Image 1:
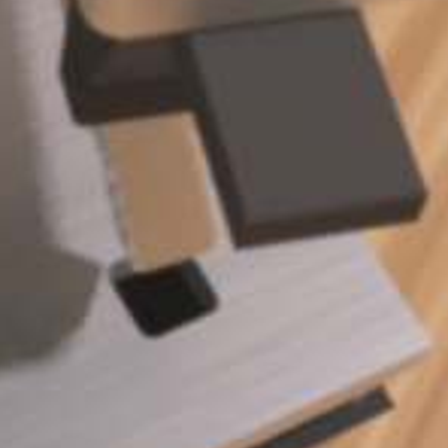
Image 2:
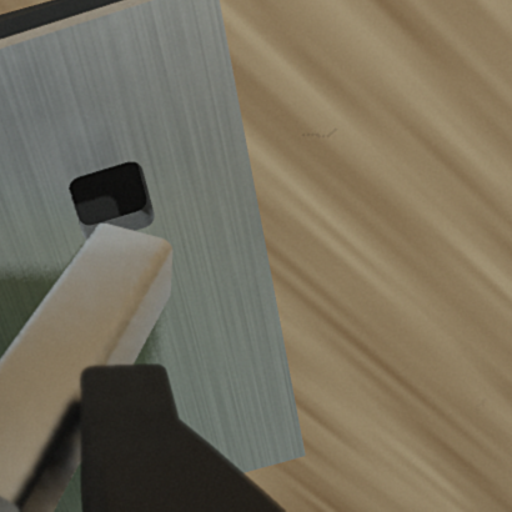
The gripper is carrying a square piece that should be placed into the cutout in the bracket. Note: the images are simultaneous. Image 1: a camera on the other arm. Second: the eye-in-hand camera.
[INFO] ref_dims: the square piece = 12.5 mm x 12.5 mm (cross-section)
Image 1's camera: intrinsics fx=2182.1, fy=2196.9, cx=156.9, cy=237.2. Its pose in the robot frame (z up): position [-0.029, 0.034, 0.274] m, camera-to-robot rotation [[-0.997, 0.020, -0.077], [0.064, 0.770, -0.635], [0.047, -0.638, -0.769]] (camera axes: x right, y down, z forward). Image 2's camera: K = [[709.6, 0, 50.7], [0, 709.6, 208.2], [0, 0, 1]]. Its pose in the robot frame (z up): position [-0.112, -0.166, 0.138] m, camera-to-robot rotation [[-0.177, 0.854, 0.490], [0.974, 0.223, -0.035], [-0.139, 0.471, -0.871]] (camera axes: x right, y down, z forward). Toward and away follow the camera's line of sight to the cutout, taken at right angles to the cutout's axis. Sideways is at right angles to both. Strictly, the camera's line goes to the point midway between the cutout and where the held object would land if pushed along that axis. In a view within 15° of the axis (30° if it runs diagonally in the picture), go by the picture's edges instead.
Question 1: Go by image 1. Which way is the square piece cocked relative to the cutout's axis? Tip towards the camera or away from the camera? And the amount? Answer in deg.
Towards, 23°

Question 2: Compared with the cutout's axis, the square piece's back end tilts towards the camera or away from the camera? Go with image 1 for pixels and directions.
Away

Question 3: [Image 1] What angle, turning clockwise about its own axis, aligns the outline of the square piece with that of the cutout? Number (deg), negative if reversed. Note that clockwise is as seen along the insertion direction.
-15

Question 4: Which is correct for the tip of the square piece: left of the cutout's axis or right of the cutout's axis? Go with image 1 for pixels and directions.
Left

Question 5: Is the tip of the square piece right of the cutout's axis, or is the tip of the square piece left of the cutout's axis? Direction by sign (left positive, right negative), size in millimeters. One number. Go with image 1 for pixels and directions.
2

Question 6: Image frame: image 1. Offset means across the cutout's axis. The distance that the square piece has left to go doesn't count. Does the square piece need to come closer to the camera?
No.

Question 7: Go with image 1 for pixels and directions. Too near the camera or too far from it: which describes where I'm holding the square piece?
Too near the camera.

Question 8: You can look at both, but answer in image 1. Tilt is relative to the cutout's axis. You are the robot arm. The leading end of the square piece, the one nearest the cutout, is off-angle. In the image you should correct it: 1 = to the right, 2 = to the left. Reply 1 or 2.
2

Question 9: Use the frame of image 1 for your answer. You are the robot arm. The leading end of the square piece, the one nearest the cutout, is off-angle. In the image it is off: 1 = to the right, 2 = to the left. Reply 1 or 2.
1

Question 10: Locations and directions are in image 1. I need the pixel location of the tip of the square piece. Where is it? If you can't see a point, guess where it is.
(167, 238)

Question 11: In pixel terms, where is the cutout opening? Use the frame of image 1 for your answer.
(163, 287)

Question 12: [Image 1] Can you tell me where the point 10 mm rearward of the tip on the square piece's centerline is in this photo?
(153, 176)

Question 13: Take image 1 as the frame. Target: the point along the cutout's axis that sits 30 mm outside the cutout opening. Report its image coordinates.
(199, 184)

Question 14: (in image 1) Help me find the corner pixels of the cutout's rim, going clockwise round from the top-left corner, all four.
(101, 267), (179, 233), (225, 307), (146, 343)

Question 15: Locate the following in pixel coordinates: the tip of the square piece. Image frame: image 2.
(133, 262)

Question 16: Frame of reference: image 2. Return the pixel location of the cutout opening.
(112, 202)

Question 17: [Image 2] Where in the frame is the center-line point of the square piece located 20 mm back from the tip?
(77, 351)

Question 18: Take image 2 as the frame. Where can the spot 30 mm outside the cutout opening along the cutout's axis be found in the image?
(145, 292)

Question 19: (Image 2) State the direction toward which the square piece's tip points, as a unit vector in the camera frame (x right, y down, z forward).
[0.46, -0.56, 0.69]

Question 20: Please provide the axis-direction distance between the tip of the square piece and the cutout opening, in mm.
17 mm

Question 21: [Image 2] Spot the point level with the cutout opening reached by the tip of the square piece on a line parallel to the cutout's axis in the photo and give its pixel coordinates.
(116, 215)

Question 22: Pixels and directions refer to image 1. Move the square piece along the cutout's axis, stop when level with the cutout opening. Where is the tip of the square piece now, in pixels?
(148, 294)

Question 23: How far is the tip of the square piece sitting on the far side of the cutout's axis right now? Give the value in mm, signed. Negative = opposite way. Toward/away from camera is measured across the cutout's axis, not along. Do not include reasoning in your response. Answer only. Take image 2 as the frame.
3
